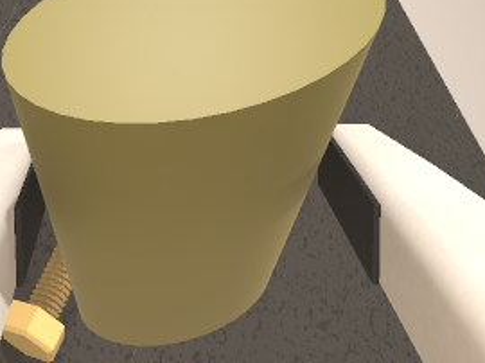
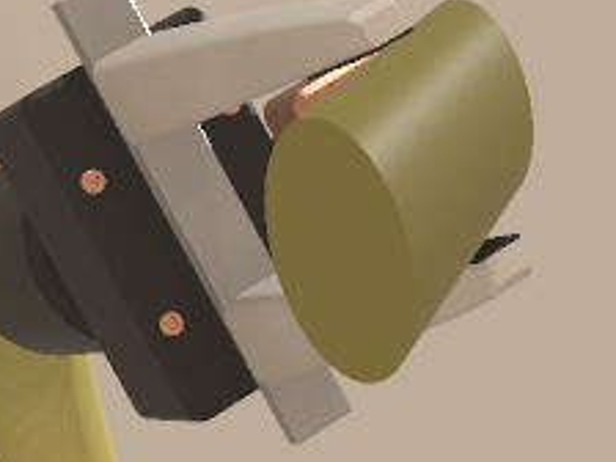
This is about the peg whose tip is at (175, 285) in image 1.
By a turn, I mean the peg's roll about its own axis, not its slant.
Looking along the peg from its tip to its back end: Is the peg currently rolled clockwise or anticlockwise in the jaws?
clockwise

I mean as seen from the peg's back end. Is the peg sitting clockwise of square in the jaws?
no
